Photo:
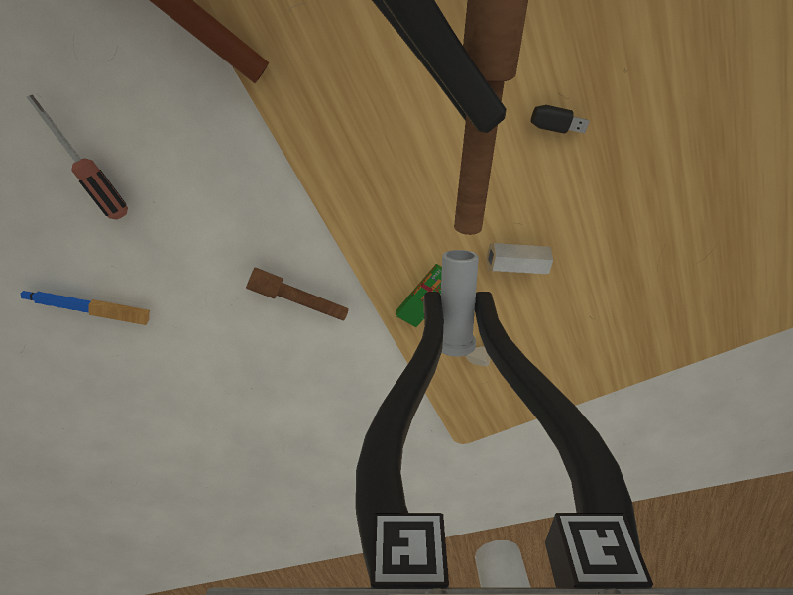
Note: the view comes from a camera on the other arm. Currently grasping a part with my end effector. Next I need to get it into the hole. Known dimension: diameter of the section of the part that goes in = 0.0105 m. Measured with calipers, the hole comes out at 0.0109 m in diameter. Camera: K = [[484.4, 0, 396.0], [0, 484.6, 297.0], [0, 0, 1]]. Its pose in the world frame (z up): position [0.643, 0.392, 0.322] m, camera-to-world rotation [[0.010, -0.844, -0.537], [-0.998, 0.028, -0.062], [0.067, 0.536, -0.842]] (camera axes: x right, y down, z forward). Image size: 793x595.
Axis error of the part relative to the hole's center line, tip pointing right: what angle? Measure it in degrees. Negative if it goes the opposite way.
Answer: -3.3
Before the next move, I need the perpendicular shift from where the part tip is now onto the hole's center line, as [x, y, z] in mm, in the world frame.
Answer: [0.0, 2.3, 0.0]
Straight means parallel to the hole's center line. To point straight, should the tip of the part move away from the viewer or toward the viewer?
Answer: toward
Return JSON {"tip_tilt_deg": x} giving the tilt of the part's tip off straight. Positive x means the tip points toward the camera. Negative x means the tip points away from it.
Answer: {"tip_tilt_deg": -15.2}
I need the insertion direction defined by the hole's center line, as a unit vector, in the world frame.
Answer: [-0.99, 0.00, 0.14]
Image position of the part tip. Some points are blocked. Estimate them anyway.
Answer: x=467, y=227
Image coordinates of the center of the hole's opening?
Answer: x=460, y=255
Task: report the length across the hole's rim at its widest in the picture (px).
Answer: 28
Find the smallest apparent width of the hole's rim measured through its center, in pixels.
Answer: 9
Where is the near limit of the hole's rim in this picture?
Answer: x=460, y=259
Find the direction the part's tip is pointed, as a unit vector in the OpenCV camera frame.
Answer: [-0.02, 0.77, 0.64]
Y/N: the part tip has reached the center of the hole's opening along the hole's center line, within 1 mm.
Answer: No
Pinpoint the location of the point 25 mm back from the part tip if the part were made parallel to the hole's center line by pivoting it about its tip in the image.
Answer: x=472, y=159
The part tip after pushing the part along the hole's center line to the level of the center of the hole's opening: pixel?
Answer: x=466, y=254
